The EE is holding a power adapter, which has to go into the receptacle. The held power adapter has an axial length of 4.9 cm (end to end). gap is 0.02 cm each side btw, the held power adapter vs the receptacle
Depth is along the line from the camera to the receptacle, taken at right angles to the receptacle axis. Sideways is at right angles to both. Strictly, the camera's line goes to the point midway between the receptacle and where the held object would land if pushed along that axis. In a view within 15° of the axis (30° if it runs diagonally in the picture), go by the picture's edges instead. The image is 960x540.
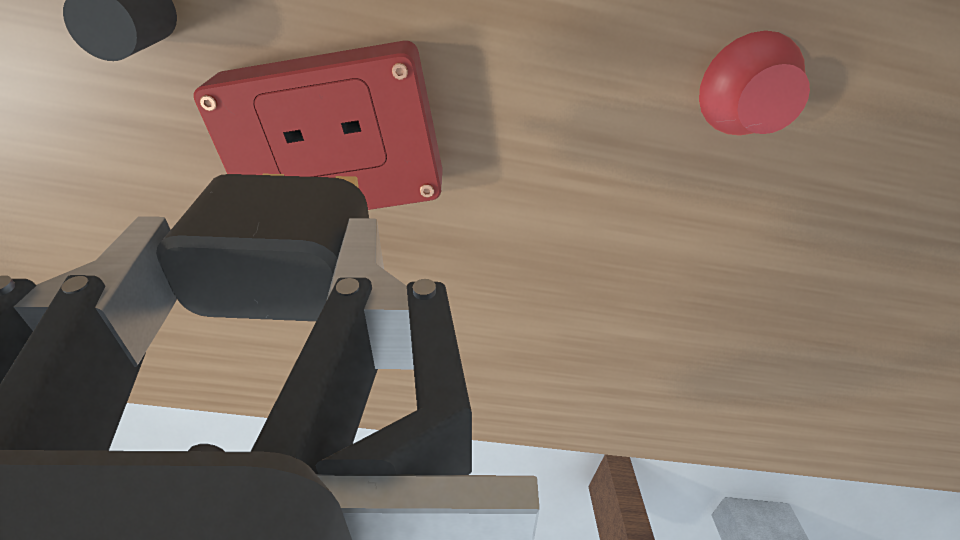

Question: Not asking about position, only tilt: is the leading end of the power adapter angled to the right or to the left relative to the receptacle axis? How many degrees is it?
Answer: Right, 1 deg
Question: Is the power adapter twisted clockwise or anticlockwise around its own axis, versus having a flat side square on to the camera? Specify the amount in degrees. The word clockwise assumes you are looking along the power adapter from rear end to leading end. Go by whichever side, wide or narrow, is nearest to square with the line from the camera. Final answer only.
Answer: Anticlockwise, 34 deg
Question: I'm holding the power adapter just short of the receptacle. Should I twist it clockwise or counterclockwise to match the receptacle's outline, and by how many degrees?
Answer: Counterclockwise, 9 degrees.
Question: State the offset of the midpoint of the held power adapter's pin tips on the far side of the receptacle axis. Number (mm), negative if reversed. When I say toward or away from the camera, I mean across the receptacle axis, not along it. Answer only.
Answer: -5.2
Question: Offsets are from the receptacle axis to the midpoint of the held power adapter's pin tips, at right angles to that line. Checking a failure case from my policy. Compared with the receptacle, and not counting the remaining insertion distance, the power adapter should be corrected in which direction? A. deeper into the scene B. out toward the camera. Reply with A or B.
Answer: A
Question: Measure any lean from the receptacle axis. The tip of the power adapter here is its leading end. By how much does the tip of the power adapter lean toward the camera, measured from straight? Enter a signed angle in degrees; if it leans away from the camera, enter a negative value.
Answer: 7°
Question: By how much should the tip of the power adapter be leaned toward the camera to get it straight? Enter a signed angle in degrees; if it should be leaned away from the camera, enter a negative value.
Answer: -7°
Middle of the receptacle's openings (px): [322, 131]
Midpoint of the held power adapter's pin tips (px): [311, 180]
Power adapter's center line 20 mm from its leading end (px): [290, 217]
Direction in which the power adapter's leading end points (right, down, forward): [0.05, -0.63, 0.77]
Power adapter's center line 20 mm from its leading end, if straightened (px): [295, 211]
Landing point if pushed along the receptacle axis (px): [339, 126]
